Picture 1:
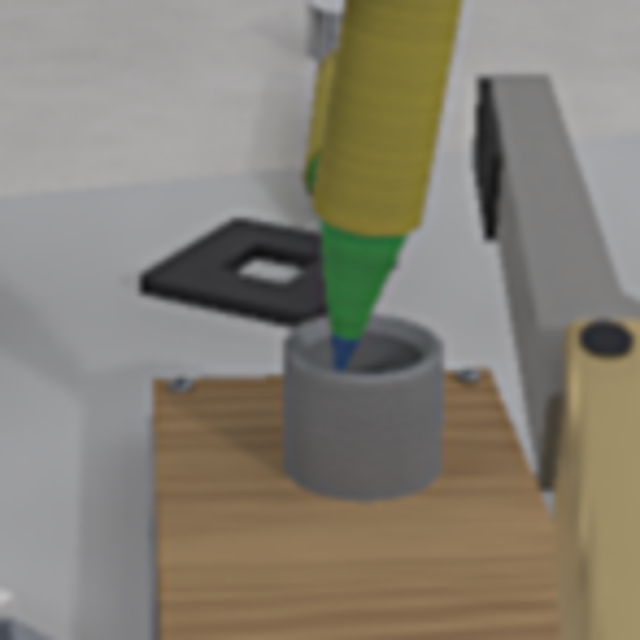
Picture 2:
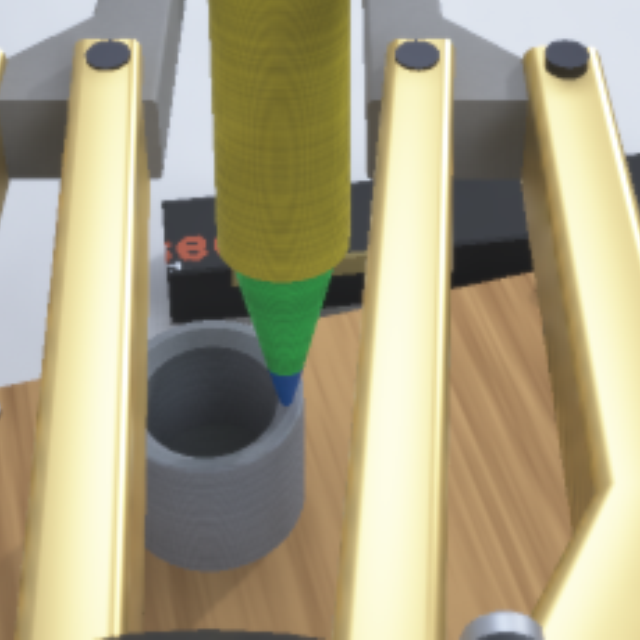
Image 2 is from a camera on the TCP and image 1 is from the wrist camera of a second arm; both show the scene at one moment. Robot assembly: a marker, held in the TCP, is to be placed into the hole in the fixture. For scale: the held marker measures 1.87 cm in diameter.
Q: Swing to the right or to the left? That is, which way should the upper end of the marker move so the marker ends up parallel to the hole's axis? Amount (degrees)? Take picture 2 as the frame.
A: left, 1 degree
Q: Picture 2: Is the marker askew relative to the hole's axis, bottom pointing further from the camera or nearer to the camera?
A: nearer
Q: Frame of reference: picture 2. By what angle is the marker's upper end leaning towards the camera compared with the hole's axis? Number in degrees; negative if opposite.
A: -9
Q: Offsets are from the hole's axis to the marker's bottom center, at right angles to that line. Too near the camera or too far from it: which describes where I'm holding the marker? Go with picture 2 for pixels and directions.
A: Too near the camera.
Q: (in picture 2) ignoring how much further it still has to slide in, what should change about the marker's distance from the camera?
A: make it farther
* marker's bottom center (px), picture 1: [339, 369]
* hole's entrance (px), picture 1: [363, 344]
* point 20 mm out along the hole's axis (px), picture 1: [364, 237]
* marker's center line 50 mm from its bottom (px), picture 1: [387, 93]
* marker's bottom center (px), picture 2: [286, 401]
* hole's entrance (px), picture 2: [208, 391]
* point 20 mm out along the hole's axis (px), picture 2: [202, 296]
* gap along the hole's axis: 0.3 mm
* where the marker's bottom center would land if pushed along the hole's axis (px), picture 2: [286, 402]
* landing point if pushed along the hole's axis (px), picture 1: [339, 371]
